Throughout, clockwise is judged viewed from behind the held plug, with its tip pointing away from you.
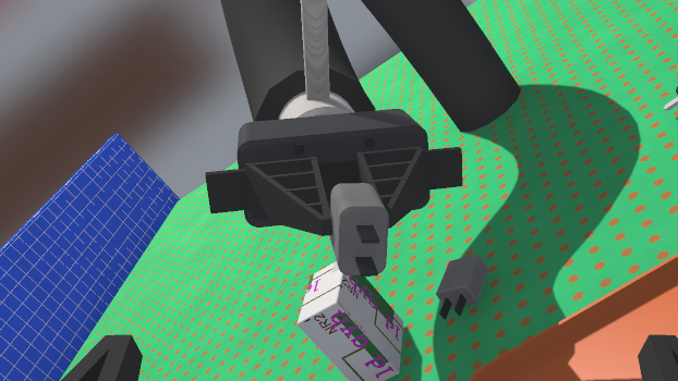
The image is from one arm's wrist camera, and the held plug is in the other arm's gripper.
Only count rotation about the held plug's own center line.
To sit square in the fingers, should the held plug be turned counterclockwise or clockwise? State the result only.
clockwise
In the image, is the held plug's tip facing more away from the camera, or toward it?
toward
